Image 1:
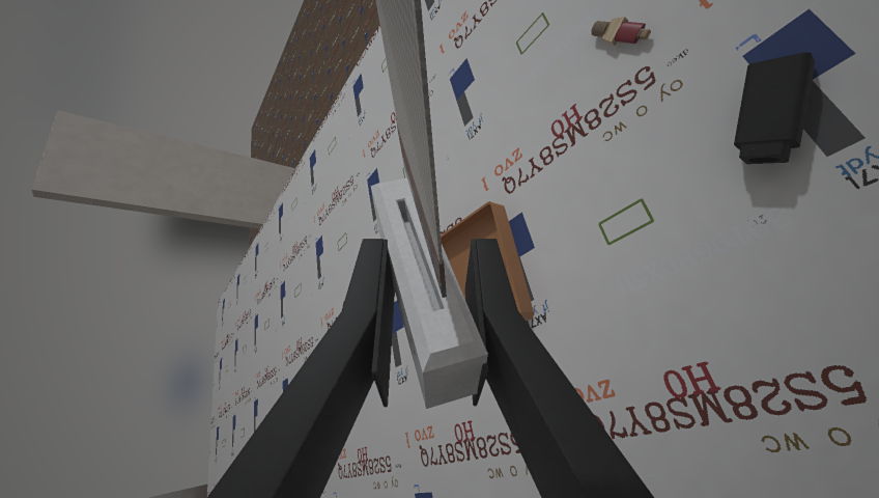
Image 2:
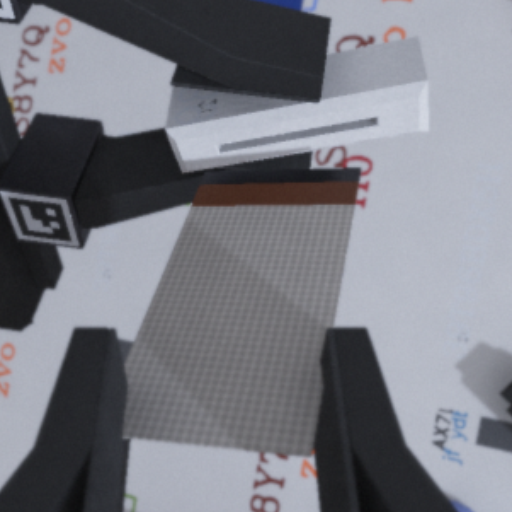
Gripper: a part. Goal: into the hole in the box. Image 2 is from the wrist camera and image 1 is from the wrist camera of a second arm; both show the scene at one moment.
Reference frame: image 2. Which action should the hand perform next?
Tilt the part's back end 10° to the right and 3° away from the viewer, pivoting on its tip. Turn it 2° anticlockwise, as seen from its back end. Shift the part 2.6 mm to the right and 1.2 mm toward the viewer. Then push it straight in.
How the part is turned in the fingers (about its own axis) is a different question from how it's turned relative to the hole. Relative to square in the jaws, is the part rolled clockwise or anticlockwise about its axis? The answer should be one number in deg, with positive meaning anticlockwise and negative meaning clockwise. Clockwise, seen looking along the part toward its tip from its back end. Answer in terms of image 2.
13
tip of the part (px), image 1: (422, 224)
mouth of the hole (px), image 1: (417, 246)
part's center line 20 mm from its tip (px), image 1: (409, 131)
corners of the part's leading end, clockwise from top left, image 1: (404, 169), (408, 168), (445, 293), (441, 295)
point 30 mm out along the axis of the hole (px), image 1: (405, 94)
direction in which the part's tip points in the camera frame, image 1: [0.05, 0.56, 0.83]
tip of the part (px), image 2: (281, 171)
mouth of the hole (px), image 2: (295, 136)
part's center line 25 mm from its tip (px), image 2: (251, 268)
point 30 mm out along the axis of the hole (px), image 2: (295, 256)
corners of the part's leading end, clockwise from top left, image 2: (208, 171), (358, 167), (358, 170), (208, 174)
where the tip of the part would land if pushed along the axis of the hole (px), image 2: (281, 142)
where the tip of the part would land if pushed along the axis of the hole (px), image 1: (424, 256)
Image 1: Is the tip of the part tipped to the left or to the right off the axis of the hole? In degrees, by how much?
3° right
